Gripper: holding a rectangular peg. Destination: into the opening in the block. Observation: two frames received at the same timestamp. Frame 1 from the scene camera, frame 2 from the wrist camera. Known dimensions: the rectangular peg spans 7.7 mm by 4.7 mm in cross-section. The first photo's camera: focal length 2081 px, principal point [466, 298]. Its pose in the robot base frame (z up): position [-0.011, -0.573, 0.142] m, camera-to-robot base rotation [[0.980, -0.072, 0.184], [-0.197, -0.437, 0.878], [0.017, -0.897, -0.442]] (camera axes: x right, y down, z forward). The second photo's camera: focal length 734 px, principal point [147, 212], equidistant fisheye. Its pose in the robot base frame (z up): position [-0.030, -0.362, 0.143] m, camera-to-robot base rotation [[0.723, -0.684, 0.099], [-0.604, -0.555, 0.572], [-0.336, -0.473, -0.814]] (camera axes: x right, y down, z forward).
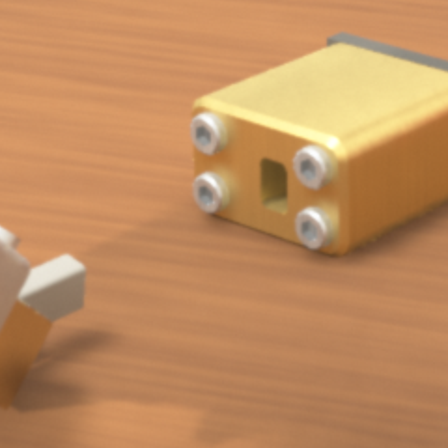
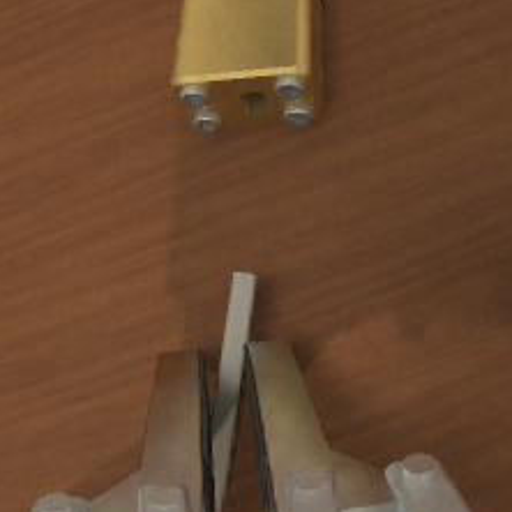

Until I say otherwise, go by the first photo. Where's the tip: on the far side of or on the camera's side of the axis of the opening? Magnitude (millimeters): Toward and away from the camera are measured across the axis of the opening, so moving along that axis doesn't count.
0.4 mm to the camera's side

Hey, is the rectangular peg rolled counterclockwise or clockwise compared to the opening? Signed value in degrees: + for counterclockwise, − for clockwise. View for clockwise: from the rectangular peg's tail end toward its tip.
-12
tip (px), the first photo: [75, 281]
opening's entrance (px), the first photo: [273, 185]
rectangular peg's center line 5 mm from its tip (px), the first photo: [48, 293]
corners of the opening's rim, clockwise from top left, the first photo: [259, 155], [286, 164], [288, 215], [261, 206]
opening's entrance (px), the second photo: [256, 104]
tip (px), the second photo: [245, 279]
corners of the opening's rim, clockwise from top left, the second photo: [239, 93], [264, 91], [272, 114], [248, 115]
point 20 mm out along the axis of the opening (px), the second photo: [250, 177]
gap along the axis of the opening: 43.9 mm
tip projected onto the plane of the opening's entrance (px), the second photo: [259, 104]
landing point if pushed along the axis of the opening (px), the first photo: [277, 188]
